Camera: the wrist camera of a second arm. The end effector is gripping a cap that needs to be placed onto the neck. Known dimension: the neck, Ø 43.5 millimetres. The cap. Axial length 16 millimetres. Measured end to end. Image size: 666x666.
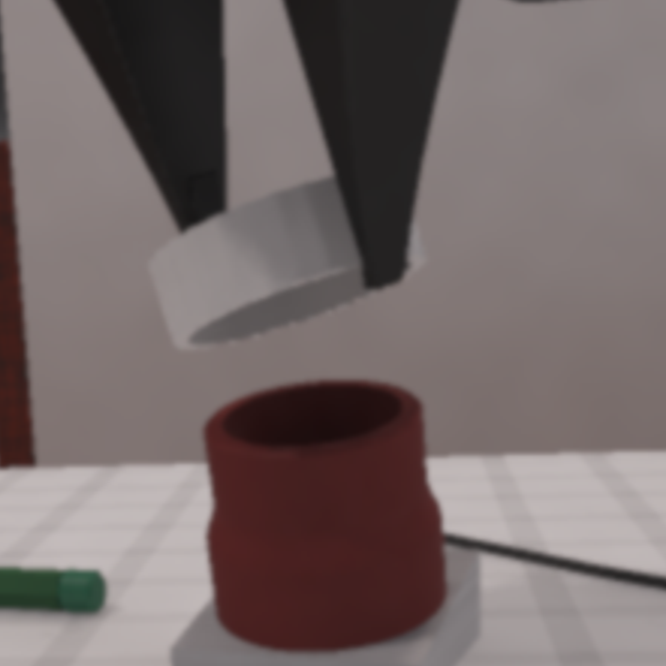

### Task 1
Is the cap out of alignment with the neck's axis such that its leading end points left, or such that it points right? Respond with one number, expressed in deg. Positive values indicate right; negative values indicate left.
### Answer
12
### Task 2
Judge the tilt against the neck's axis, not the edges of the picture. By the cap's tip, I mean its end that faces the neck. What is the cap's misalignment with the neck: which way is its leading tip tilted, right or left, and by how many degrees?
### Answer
Right, 12 degrees
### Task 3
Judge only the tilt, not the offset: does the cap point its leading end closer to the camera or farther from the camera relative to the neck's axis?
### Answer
closer
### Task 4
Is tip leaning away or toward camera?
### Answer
toward
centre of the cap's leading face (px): x=299, y=304
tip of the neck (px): x=311, y=413
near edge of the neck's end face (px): x=315, y=450
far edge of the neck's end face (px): x=308, y=381
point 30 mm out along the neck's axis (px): x=296, y=260
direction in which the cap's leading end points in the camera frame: [0.31, 0.95, 0.05]
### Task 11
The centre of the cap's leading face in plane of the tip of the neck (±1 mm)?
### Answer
no
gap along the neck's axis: 22 mm
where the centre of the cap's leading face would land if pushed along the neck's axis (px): x=310, y=418
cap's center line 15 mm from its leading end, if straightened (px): x=291, y=223
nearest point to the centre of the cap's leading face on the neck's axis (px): x=300, y=300
